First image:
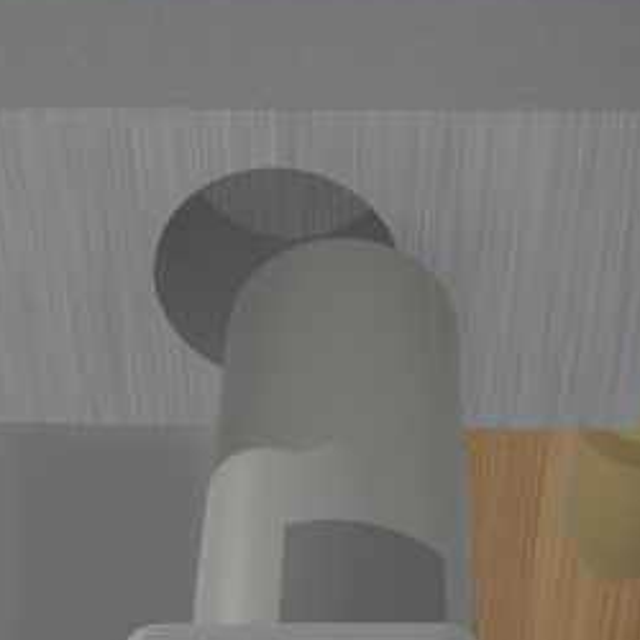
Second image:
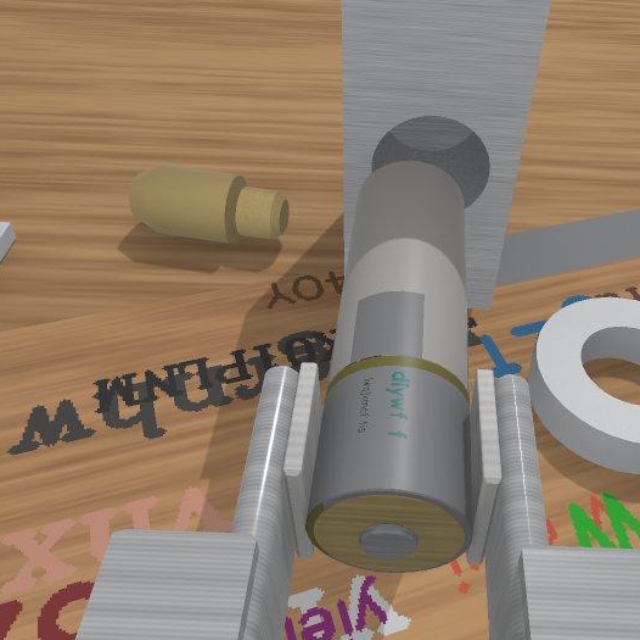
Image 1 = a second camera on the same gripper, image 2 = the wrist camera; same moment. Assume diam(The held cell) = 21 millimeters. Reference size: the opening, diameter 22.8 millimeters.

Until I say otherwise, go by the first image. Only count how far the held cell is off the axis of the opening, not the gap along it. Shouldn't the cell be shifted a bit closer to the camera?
Yes
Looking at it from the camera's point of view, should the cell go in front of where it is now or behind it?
front
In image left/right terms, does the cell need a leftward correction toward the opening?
Yes
